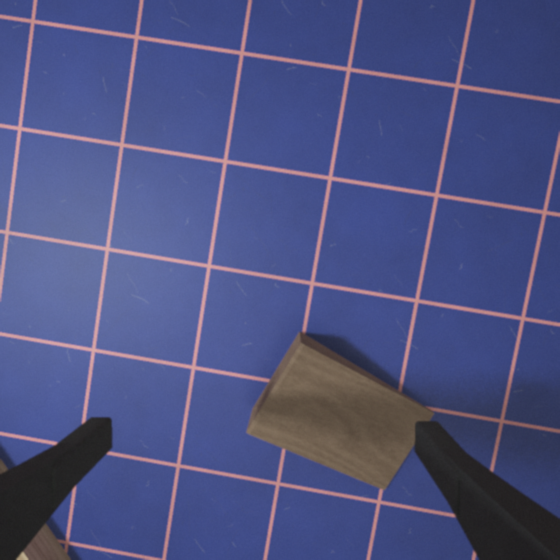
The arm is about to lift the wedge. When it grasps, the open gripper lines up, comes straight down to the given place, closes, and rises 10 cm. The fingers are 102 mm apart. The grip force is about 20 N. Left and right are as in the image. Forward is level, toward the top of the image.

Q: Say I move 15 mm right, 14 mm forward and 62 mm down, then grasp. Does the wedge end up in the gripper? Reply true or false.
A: false

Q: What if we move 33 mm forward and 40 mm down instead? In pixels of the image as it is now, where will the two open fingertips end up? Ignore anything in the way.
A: (156, 318) and (383, 318)

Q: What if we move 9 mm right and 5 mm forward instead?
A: (138, 420) and (441, 423)

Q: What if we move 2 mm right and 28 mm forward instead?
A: (116, 353) and (422, 354)

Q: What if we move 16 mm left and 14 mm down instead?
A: (91, 413) and (358, 417)
